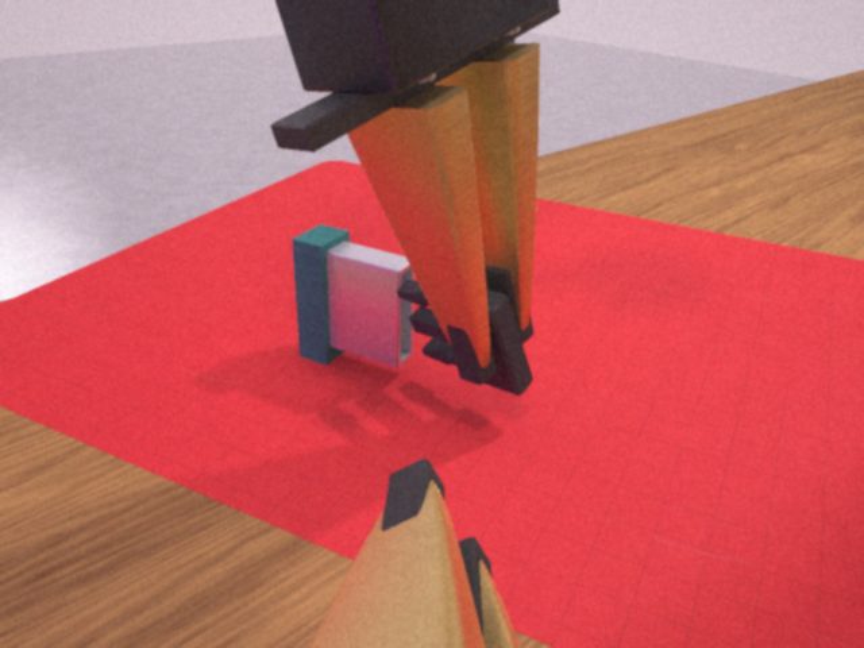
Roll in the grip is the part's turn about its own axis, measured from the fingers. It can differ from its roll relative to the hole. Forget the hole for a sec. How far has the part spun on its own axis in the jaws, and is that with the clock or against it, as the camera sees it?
8 degrees against the clock
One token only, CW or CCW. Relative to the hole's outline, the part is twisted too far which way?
CCW
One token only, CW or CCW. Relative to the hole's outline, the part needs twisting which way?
CW
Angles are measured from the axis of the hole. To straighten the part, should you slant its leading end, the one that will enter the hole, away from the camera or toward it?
toward
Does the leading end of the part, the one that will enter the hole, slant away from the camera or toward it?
away
